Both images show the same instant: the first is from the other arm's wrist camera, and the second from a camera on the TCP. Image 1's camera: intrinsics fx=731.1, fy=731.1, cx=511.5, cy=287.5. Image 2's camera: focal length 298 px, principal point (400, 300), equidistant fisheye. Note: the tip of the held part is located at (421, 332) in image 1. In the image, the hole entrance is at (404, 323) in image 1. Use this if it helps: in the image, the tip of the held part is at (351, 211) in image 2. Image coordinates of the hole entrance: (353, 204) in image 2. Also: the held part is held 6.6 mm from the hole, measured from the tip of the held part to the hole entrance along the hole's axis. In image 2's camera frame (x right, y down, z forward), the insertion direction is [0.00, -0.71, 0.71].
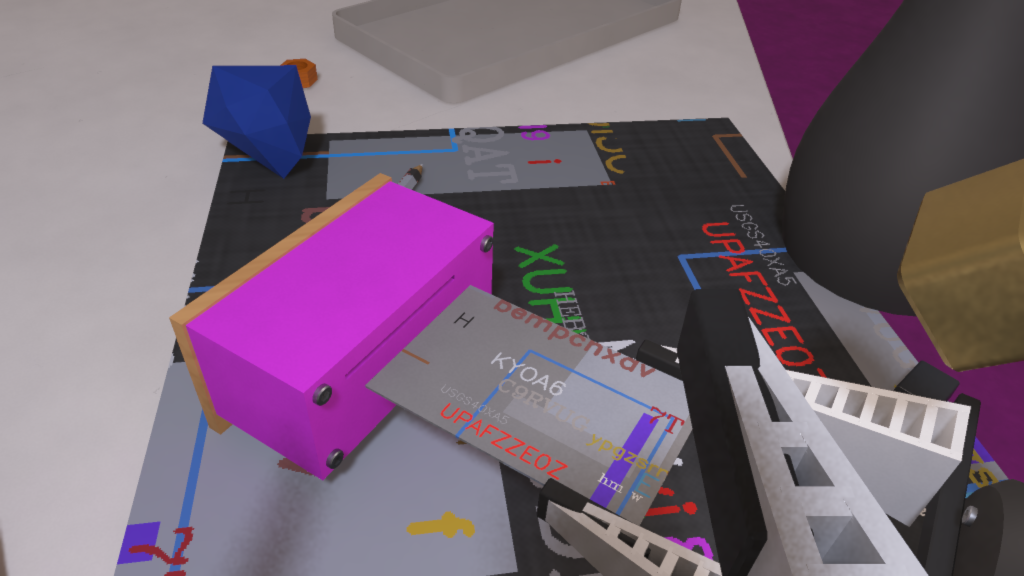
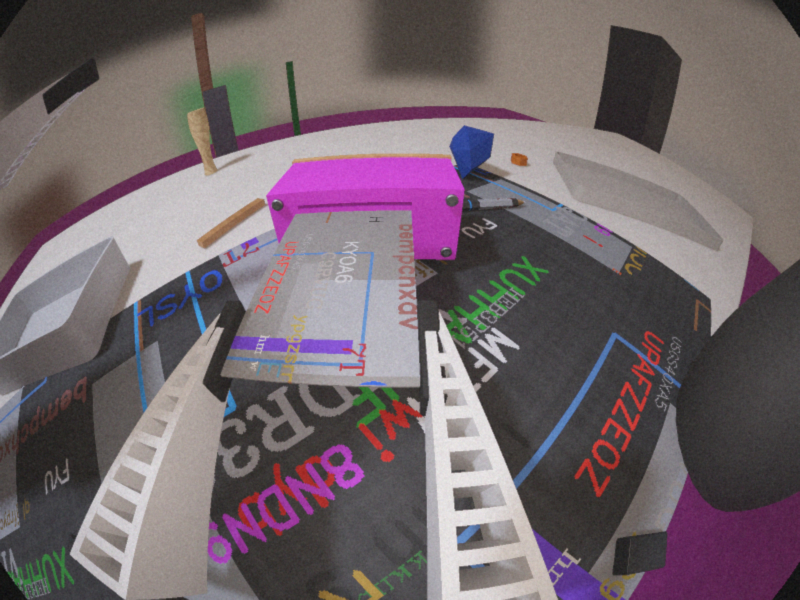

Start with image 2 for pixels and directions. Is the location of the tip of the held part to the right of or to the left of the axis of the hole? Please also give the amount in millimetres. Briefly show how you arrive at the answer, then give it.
Tip at (351, 211), hole at (353, 204)
Gap along the axis ≈ 6.6 mm
Pushed straight in, it lands at (353, 205)
Its miss has a component of 0.7 px to the right
Scale that way ≈ 2.09 px/mm
Offset = 0.7 / 2.09 = 0.3 mm
So: 0.3 mm right
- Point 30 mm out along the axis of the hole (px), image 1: (483, 362)
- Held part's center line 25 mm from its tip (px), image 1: (487, 365)
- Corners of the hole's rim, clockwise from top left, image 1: (345, 375), (454, 274), (454, 279), (346, 380)
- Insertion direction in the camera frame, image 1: [-0.85, -0.37, 0.37]
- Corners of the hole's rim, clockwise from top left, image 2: (297, 205), (411, 201), (411, 206), (298, 209)
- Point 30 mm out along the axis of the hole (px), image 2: (343, 239)
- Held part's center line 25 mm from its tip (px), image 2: (343, 242)
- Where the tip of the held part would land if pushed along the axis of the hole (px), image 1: (404, 324)
